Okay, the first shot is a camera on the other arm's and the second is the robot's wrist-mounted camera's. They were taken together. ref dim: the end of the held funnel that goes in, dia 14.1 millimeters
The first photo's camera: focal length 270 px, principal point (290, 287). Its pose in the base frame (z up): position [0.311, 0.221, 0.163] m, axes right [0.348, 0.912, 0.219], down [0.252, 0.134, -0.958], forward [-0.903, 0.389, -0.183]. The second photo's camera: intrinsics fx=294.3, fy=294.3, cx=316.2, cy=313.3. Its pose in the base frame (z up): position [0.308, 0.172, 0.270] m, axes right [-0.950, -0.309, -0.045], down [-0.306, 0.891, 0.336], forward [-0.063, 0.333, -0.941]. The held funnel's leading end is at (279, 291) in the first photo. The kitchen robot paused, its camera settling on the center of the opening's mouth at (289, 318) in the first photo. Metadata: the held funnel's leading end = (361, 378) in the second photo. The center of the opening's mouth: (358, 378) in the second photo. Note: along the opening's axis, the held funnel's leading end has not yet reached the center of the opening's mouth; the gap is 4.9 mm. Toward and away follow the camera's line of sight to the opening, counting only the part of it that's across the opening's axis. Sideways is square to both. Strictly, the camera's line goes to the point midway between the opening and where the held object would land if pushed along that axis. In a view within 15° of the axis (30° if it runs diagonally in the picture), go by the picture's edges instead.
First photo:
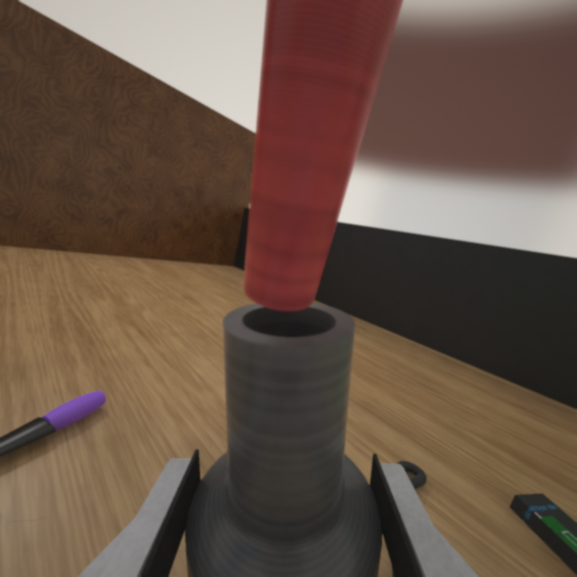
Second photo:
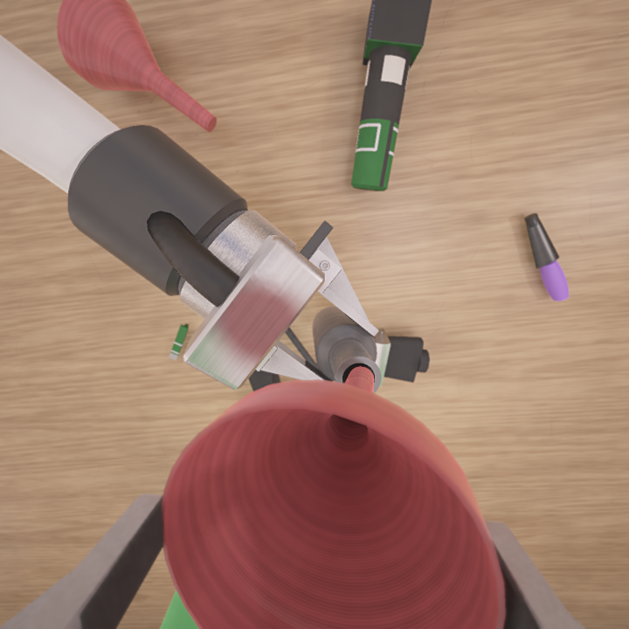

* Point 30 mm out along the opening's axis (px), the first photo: (294, 115)
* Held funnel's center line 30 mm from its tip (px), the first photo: (324, 49)
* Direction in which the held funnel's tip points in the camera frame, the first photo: [-0.18, 0.87, 0.45]
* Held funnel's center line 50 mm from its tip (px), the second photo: (344, 439)
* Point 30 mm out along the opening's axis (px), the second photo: (373, 410)
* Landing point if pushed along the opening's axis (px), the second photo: (359, 374)
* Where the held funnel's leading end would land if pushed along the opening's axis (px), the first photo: (278, 320)
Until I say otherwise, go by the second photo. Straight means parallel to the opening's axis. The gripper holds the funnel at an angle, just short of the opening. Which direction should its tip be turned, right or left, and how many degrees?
Left, 14 degrees
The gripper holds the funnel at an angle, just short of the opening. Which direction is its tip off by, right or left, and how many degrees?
Right, 14 degrees
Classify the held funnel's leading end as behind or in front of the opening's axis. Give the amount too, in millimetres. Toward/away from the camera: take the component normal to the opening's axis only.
In front, 2 mm
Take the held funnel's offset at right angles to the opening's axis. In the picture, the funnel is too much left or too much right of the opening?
Too much right
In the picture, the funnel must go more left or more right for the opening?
More left
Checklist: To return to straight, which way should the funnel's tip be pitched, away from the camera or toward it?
The tip should be pitched 9° toward the camera.
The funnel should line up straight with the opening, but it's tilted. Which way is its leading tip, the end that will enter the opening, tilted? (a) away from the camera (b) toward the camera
a
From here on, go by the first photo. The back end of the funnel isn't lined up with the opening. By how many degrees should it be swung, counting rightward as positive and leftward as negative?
-9°
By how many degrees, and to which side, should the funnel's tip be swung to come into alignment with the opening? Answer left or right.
9 degrees, right
